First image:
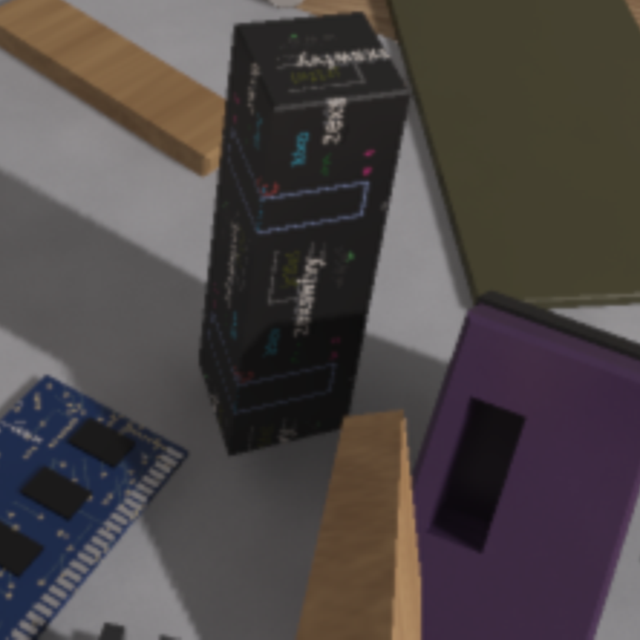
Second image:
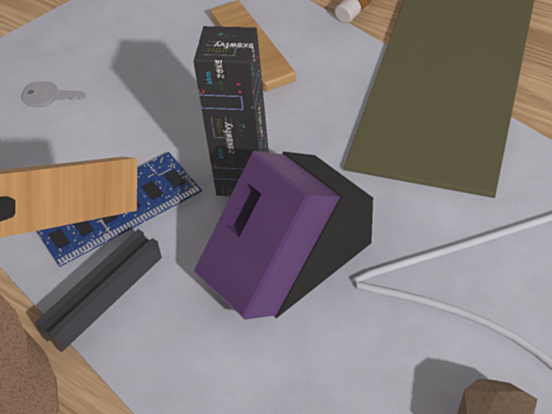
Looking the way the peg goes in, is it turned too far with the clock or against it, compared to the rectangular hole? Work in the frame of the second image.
Against it
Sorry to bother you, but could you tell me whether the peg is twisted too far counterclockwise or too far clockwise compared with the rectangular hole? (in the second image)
Counterclockwise
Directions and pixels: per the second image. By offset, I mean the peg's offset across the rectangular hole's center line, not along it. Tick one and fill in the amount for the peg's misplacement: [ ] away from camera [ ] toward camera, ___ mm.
Away from camera, 2.6 mm
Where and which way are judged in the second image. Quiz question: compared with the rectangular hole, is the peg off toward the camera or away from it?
Away from it
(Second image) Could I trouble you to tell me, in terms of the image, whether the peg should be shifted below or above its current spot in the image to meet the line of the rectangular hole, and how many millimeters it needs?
Below, 9.5 mm
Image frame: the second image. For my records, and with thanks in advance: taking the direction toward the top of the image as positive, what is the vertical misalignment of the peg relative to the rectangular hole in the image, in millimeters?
+9.5 mm
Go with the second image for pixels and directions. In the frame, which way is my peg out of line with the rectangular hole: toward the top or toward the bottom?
top
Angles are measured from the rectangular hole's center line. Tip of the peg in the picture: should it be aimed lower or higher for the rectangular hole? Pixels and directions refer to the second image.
lower
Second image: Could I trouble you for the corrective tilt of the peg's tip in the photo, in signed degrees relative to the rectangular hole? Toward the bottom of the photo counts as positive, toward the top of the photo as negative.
+8°
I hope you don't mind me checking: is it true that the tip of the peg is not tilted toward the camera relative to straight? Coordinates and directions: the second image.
Yes
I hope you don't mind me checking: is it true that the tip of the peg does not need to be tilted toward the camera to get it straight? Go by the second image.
No
